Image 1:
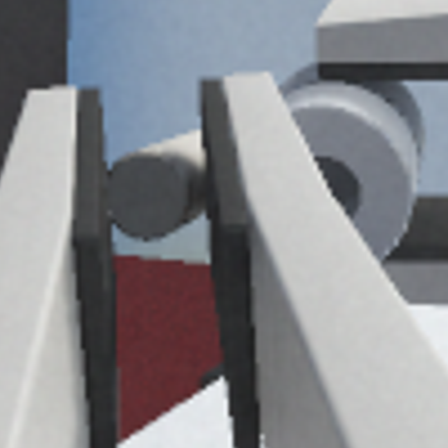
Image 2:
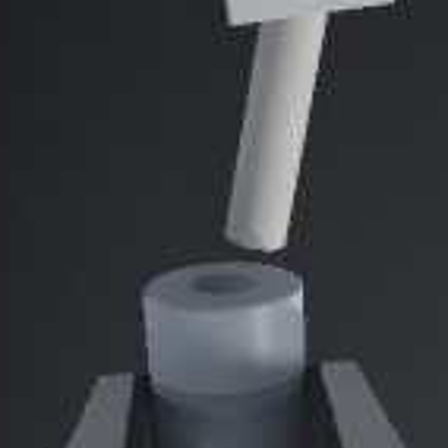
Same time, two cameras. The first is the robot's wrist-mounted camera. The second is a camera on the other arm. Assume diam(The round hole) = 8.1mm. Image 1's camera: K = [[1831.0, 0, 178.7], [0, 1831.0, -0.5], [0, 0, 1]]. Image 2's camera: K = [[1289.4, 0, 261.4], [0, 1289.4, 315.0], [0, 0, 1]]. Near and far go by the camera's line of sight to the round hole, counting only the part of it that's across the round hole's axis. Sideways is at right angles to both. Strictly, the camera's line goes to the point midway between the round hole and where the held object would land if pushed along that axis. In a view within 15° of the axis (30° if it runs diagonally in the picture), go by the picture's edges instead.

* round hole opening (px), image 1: (322, 193)
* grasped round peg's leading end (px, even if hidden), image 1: (221, 161)
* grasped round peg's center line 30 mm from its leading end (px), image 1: (167, 185)
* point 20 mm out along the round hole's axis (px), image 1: (299, 256)
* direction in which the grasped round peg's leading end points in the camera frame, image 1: [0.18, 0.01, 0.98]
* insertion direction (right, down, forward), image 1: [0.19, -0.20, 0.96]
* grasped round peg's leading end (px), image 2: (254, 241)
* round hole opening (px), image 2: (222, 283)
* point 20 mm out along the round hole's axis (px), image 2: (213, 116)
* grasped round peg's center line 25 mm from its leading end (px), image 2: (289, 43)
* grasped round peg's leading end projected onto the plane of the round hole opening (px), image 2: (255, 258)
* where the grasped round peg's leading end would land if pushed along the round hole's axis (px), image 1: (224, 155)

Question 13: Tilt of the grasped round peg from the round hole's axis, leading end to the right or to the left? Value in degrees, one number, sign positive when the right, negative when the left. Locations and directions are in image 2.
-12

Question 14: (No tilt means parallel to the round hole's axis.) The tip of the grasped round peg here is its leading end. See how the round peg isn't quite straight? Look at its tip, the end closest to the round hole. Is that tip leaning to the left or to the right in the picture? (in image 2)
Left

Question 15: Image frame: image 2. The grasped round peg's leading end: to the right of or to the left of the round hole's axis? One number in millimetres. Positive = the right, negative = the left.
4.1

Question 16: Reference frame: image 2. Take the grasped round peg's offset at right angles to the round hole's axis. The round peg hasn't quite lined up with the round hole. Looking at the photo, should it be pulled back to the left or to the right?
It should be pulled back to the left.

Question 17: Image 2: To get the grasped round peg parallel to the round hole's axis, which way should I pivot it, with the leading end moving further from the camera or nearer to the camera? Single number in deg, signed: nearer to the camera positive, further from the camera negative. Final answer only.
1

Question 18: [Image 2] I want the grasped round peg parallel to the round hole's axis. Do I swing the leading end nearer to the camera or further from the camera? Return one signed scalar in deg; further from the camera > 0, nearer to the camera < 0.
-1

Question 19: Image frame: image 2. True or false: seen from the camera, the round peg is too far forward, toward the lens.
False

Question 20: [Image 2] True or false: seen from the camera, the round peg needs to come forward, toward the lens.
True
